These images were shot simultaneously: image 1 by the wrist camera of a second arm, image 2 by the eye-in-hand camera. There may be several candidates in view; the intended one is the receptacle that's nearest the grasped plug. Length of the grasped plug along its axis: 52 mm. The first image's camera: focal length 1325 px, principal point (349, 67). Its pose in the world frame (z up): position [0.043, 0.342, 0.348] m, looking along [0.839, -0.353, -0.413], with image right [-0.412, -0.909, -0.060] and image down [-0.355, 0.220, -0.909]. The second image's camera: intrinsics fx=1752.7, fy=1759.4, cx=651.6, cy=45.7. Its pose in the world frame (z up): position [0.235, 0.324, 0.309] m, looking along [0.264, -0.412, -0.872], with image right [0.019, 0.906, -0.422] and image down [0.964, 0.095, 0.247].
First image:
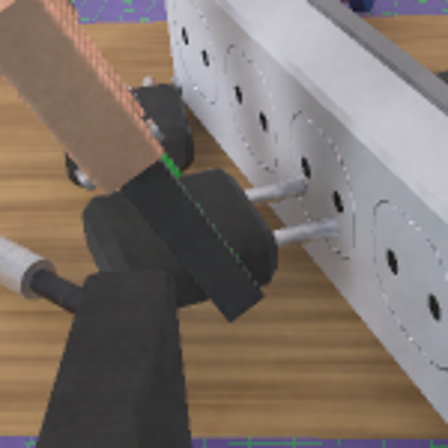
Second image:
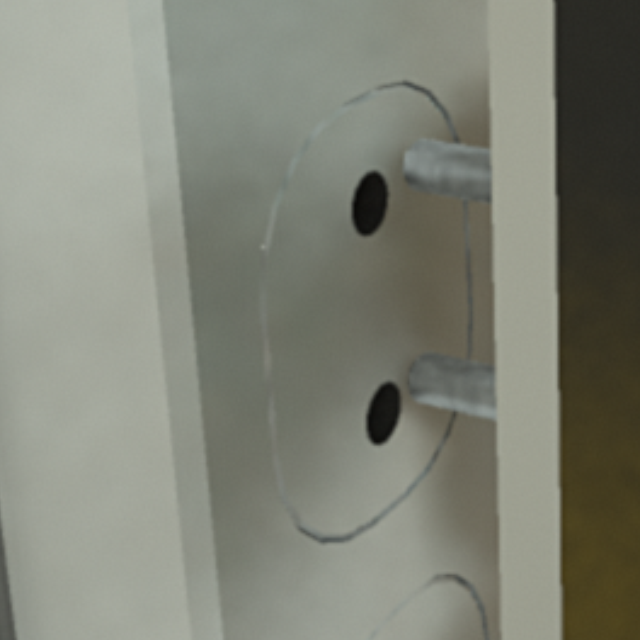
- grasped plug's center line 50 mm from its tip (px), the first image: (109, 257)
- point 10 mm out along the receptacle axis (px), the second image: (480, 329)
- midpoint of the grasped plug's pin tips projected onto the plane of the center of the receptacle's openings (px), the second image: (399, 268)
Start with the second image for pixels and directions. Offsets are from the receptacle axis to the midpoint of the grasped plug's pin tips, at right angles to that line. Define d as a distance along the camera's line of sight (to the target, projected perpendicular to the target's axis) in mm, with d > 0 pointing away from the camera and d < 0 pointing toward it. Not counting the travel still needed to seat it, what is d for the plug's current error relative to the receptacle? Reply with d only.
2.3
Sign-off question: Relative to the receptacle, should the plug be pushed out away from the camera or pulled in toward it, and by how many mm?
In toward the camera, 2.3 mm
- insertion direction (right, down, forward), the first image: [0.91, -0.22, 0.35]
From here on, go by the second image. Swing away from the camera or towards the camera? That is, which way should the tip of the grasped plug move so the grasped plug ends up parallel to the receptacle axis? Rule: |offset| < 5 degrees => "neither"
neither
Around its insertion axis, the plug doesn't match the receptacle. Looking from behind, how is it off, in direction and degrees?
Clockwise by 3°
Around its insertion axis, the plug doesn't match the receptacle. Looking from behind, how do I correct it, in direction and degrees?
Counter-clockwise by 3°
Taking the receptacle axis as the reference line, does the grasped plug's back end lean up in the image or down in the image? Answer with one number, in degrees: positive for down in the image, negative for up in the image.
1
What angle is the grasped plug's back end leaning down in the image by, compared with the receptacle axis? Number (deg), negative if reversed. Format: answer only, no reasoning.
1
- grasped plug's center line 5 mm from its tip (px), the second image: (466, 281)
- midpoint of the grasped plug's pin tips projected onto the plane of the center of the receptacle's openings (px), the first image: (326, 202)
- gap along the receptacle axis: 1.7 mm
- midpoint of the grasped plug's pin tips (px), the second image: (416, 271)
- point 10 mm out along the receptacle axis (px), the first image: (281, 195)
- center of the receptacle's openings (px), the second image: (377, 310)
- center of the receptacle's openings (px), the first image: (321, 184)
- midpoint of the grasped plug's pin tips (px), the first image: (320, 204)
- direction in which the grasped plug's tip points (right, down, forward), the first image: [0.91, -0.19, 0.36]
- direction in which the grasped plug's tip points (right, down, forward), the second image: [-0.90, -0.11, 0.43]
